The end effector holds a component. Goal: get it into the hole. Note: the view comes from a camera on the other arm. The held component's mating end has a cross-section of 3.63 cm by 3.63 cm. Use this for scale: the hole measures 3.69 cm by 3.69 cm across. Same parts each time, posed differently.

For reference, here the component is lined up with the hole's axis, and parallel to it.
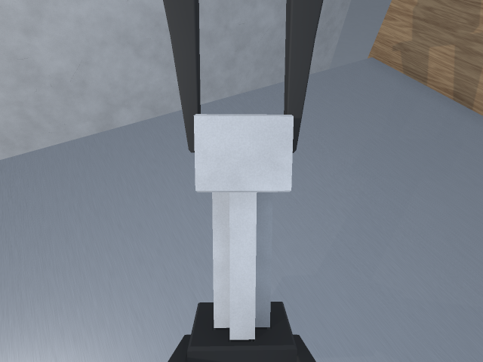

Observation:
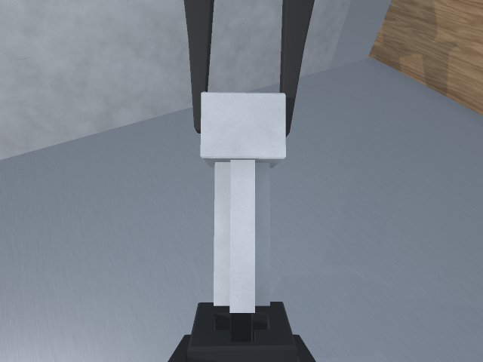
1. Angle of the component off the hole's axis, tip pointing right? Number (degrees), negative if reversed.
0
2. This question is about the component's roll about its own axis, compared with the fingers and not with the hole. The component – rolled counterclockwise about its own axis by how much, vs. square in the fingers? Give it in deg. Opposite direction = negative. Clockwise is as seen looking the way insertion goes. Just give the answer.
0
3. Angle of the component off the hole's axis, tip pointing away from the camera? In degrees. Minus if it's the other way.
-12
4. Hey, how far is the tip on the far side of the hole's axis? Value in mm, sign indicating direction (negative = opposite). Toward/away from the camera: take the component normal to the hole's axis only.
-0.2
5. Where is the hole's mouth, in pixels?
(241, 320)

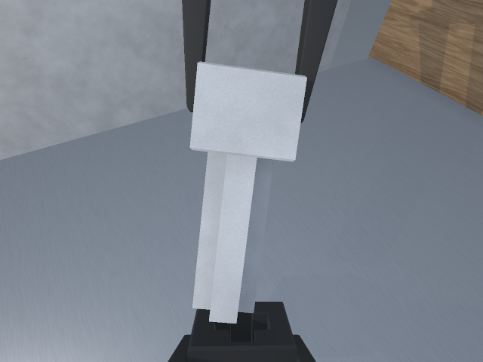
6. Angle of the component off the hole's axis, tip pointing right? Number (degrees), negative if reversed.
-6
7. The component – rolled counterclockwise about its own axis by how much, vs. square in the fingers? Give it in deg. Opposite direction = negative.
0
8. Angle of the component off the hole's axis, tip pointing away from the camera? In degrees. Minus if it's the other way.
-1
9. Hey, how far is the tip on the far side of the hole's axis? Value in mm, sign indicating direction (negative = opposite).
-12.0
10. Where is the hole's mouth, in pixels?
(241, 320)

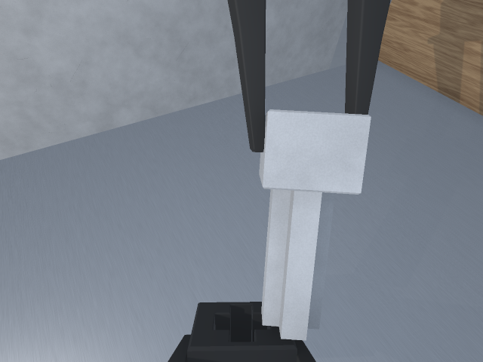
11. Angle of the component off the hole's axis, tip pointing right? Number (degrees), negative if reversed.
-3
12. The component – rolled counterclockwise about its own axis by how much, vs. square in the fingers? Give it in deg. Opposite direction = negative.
-13
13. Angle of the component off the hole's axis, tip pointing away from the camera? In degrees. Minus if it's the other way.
+1
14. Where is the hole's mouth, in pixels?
(241, 320)

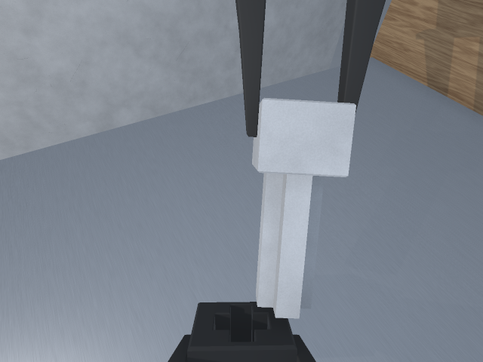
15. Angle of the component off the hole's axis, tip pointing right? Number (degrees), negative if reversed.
-3
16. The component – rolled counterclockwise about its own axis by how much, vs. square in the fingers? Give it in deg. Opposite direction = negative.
0
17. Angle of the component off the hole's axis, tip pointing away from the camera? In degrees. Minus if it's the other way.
0
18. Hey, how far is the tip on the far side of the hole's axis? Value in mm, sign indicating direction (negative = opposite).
+10.7
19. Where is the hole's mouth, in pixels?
(241, 320)

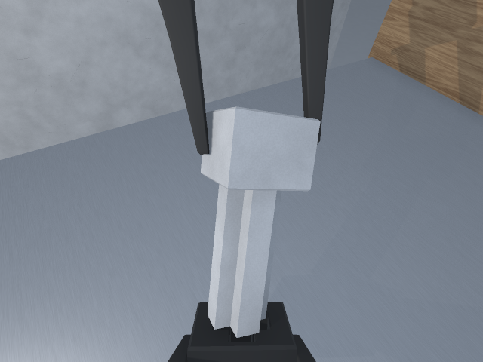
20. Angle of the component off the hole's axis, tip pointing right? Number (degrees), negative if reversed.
-6
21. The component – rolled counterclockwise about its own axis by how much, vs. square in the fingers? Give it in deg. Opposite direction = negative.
+22
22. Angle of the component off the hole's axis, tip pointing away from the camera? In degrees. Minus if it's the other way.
+1
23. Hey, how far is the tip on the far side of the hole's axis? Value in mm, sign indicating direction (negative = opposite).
+0.2
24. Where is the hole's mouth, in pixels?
(241, 320)
